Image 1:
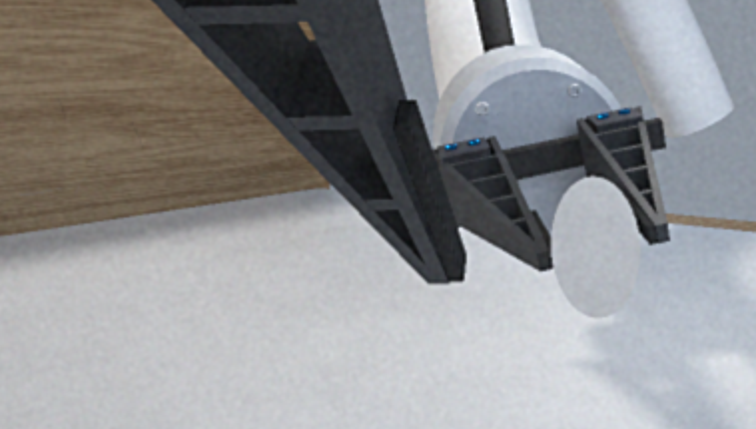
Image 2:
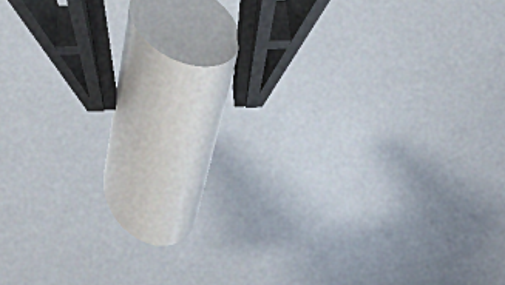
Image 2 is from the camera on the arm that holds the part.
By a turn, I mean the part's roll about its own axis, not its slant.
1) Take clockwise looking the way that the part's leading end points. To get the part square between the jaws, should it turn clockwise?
yes
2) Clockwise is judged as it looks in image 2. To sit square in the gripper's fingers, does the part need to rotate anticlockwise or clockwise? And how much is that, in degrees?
clockwise, 10 degrees
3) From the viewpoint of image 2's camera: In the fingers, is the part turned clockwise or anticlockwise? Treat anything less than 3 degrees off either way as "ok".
anticlockwise
